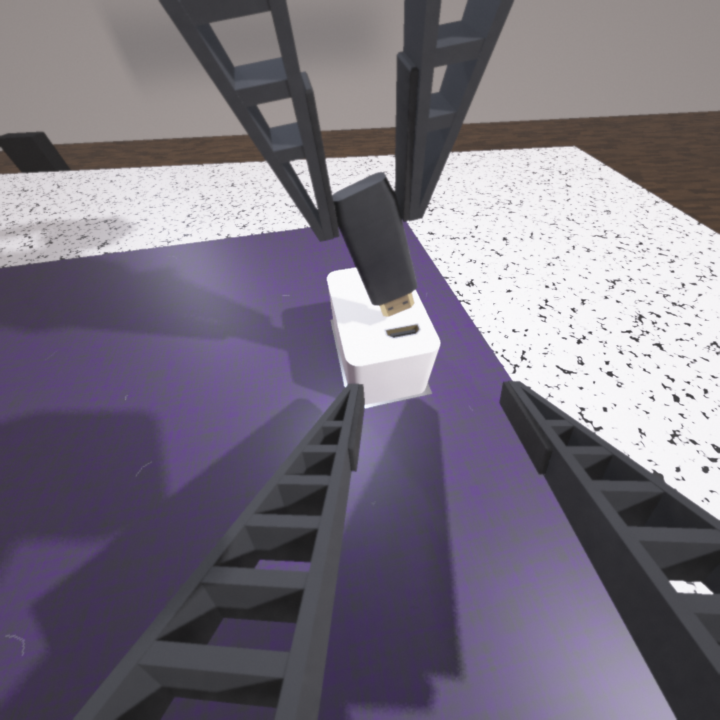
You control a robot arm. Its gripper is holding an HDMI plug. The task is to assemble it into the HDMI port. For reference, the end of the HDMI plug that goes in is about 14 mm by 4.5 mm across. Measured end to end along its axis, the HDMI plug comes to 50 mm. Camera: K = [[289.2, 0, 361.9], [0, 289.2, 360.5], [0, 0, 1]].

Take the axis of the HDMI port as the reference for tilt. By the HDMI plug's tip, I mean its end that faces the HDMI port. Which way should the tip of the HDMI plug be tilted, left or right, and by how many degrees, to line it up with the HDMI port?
Left, 18 degrees
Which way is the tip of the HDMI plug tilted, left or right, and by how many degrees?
Right, 18 degrees
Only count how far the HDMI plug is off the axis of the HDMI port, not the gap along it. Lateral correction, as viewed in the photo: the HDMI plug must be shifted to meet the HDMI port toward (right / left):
Right
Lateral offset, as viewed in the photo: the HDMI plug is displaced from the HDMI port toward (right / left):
Left
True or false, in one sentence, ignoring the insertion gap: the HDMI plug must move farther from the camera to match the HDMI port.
False, it must not move farther from the camera.
